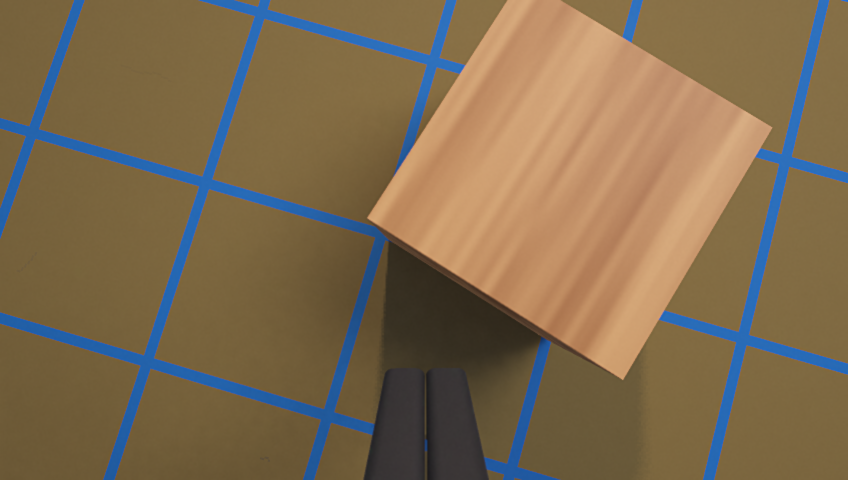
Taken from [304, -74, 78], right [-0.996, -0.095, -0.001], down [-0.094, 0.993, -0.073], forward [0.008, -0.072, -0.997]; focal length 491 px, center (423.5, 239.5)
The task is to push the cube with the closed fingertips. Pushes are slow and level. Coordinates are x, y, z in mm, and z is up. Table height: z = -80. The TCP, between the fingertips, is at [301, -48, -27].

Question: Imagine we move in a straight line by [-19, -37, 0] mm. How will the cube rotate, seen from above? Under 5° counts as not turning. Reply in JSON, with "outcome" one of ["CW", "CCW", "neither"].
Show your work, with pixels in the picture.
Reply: The push goes from [425, 400] to [527, 232].
In the picture, it goes mostly up.
The center of mass is at [537, 196]. Projected to the push's height, it's at [561, 179].
The push's line passes through the center of mass.
Pushing up, through the center of mass, slides it with almost no turn.
Answer: {"outcome": "neither"}

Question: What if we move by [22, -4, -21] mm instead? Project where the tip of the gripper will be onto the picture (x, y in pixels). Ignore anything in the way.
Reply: [339, 353]

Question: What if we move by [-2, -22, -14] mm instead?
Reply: [444, 294]

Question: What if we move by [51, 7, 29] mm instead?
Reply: [85, 465]

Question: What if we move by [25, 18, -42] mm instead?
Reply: [335, 416]

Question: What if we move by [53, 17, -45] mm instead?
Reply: [243, 401]

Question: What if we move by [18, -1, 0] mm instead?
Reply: [339, 384]
